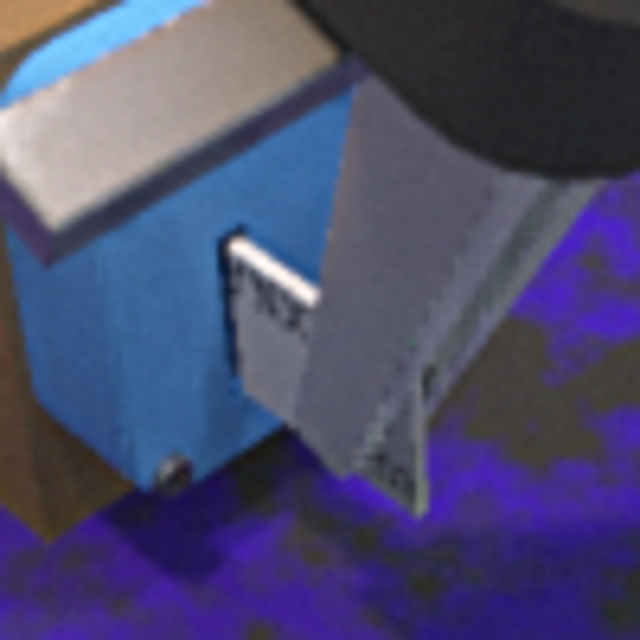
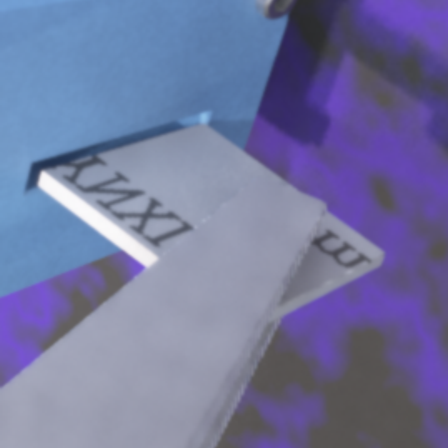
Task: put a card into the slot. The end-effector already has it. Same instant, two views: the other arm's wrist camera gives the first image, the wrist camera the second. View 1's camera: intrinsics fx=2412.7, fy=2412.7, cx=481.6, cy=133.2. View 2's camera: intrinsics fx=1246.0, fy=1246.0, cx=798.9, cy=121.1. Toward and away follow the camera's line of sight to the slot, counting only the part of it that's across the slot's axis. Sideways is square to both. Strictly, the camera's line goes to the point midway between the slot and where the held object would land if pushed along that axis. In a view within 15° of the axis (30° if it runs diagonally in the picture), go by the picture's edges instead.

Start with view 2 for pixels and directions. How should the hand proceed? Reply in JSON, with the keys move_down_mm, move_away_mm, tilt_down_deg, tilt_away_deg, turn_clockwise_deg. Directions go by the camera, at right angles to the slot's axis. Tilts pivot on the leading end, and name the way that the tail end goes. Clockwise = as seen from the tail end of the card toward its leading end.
{"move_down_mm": 0.0, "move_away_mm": 0.0, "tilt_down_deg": 0, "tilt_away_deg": 0, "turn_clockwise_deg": 0}
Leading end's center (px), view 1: (240, 315)
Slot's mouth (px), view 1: (239, 314)
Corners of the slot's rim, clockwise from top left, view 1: (217, 242), (244, 226), (260, 382), (235, 399)
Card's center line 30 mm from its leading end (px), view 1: (408, 434)
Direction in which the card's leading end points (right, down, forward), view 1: [-0.71, -0.42, 0.57]
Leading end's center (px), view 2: (125, 151)
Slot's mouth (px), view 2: (124, 150)
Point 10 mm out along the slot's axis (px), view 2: (183, 193)
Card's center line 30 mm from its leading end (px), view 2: (306, 283)
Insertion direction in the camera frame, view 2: [-0.83, -0.53, 0.18]
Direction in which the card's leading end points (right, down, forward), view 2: [-0.83, -0.53, 0.18]
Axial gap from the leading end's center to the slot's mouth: 0.2 mm
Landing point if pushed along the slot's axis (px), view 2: (124, 150)
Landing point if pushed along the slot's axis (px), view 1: (239, 314)
